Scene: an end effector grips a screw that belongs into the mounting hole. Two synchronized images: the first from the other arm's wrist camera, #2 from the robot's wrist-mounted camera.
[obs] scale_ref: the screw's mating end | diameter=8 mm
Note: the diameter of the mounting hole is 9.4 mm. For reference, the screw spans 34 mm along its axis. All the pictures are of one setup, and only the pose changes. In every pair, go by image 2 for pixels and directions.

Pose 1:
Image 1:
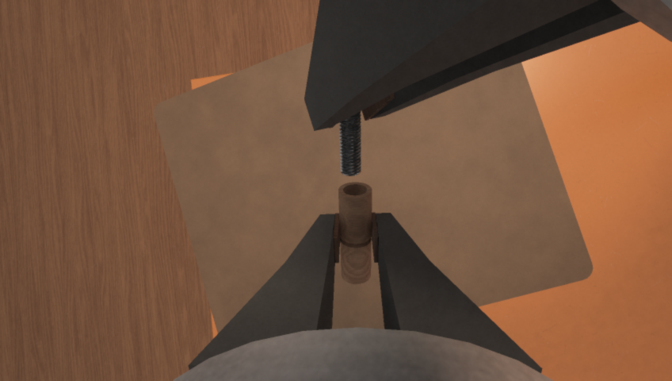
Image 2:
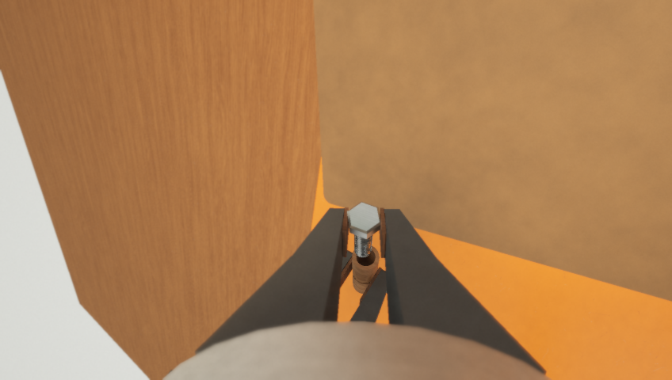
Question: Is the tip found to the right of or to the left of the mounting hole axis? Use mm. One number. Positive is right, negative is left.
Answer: -1.6
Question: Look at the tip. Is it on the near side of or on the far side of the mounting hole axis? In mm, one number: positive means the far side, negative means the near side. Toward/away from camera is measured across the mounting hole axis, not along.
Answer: 0.3
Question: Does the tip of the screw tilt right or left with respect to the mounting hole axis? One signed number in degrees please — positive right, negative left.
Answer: 0
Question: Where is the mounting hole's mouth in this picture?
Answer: (365, 256)
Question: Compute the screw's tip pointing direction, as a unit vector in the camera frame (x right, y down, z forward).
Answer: [0.07, 0.51, 0.86]
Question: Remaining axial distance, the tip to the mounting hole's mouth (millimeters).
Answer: 7.8 mm

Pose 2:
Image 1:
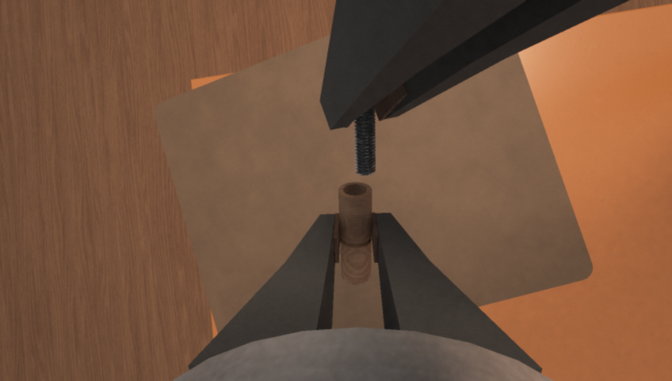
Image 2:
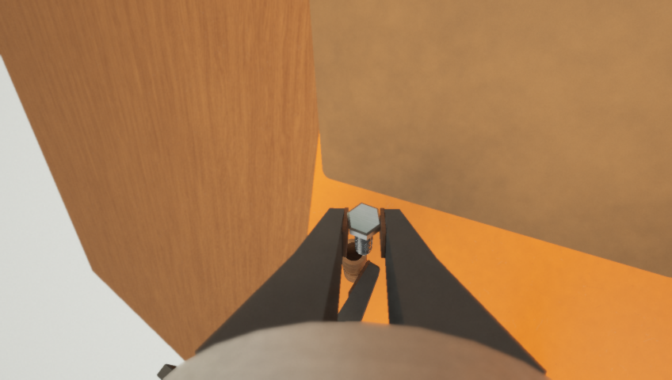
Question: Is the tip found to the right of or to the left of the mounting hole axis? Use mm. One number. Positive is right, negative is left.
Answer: 4.8
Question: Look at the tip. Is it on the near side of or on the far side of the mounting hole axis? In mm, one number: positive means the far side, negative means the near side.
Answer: -0.1
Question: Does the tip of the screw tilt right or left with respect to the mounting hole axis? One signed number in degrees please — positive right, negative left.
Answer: 0
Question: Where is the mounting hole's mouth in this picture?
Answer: (353, 251)
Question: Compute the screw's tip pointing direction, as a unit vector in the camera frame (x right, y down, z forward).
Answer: [0.08, 0.47, 0.88]
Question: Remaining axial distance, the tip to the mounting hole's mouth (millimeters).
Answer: 6.4 mm

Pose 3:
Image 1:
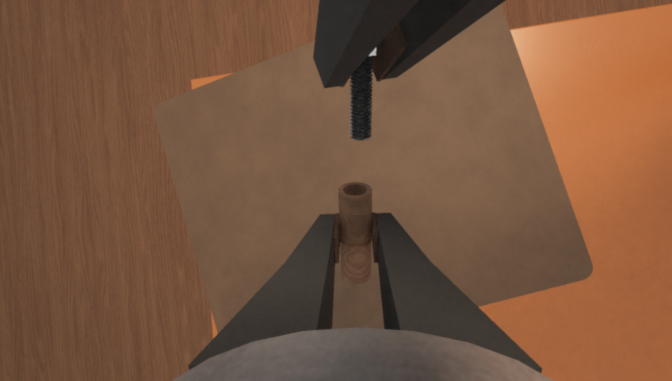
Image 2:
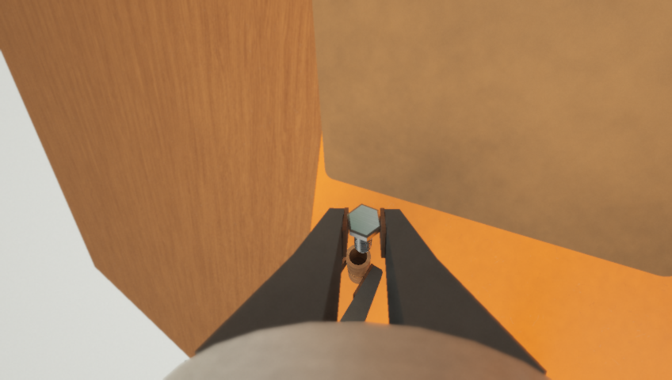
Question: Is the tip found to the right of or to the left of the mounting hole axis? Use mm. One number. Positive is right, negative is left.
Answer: 2.4
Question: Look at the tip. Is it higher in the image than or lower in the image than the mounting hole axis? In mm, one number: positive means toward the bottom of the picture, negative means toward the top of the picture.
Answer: 0.3
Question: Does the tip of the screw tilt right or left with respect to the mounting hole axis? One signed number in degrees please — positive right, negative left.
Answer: -1
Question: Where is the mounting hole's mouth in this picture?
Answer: (358, 256)
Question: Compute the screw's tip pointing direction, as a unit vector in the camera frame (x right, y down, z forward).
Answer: [0.07, 0.42, 0.91]
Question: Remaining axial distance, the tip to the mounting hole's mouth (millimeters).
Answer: 21.0 mm

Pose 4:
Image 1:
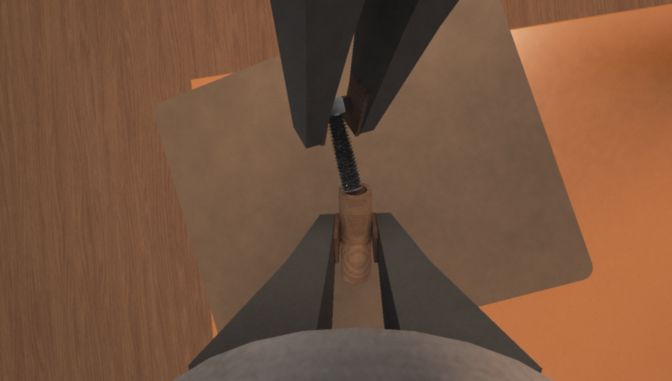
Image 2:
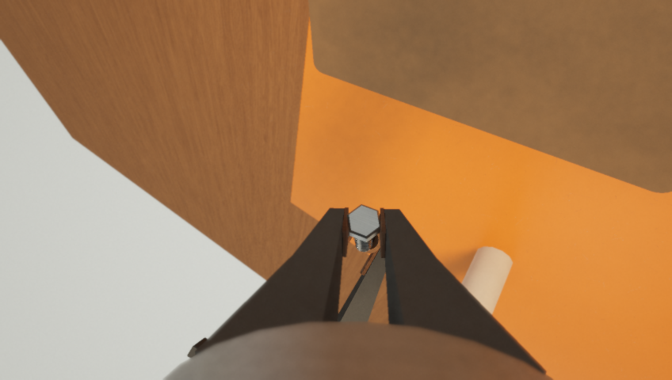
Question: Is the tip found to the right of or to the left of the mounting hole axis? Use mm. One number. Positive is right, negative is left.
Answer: -2.4
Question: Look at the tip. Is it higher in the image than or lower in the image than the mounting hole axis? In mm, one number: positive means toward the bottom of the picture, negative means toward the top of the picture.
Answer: 2.0
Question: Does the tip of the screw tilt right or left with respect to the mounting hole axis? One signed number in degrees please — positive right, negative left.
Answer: 3
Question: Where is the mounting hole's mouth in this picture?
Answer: (368, 239)
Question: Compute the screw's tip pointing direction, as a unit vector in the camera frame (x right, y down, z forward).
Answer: [0.09, 0.40, 0.91]
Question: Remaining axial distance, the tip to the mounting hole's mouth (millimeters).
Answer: 1.6 mm
